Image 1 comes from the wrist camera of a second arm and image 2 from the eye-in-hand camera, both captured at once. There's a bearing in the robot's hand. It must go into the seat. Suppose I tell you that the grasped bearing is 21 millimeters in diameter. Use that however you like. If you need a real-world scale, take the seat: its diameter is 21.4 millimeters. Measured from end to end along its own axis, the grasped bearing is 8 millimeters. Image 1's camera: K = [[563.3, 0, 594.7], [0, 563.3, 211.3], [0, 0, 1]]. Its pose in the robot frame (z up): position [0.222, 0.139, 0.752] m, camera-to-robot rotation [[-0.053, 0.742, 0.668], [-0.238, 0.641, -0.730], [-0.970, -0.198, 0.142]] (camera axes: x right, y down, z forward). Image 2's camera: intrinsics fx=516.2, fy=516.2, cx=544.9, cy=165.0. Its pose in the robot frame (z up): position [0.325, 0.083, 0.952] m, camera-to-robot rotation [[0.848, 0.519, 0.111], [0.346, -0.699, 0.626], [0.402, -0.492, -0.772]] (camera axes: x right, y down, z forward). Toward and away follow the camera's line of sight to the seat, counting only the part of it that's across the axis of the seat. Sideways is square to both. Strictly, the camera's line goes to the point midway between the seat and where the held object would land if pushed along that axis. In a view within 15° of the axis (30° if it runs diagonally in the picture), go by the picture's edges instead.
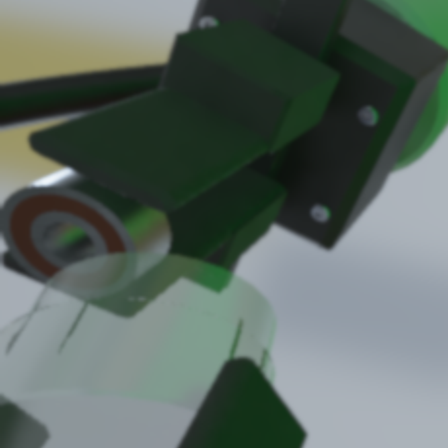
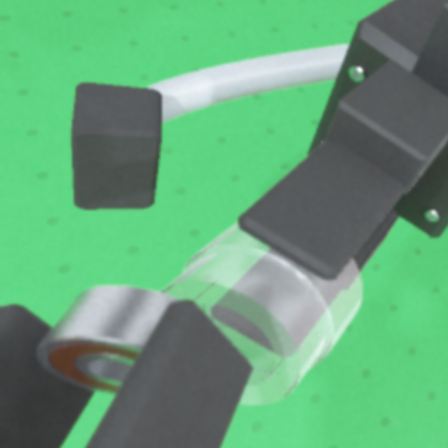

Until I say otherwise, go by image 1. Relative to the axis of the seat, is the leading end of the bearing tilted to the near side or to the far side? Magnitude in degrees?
Near side, 5.8°
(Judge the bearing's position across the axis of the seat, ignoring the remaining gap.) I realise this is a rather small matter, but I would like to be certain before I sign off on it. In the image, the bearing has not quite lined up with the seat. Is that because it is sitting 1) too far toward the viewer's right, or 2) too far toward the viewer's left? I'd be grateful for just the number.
2
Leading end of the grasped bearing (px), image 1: (69, 243)
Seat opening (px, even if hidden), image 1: (167, 320)
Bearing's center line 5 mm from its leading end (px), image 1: (93, 229)
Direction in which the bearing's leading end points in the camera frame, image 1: [0.01, 0.43, -0.90]
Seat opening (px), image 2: (224, 346)
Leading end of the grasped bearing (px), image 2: (148, 321)
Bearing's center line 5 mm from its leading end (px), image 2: (131, 350)
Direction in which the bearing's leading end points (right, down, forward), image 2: [-0.01, -0.69, 0.72]
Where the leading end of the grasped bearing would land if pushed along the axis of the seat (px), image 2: (201, 277)
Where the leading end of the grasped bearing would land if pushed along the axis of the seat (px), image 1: (33, 298)
